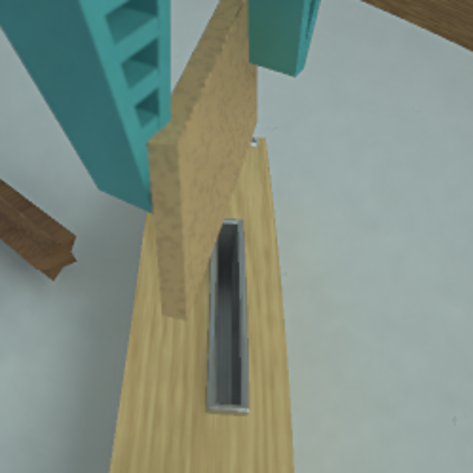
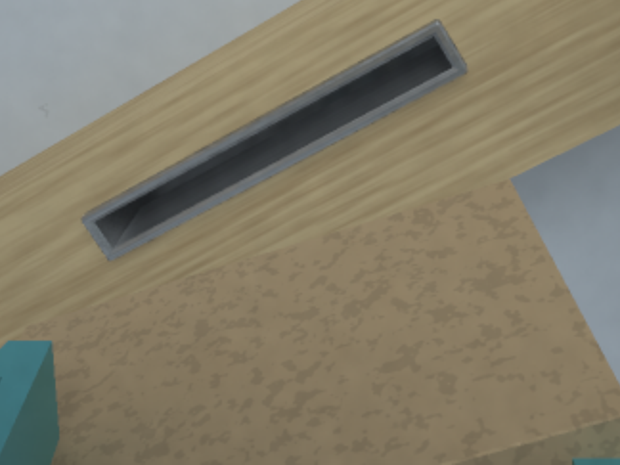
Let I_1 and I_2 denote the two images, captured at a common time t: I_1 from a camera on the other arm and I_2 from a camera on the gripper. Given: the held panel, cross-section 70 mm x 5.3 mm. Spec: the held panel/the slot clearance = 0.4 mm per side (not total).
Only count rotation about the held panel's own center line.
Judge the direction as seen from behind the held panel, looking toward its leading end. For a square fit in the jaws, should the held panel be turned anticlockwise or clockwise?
Clockwise
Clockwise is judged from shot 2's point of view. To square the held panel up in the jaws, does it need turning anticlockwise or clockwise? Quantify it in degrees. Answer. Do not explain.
Clockwise, 19°
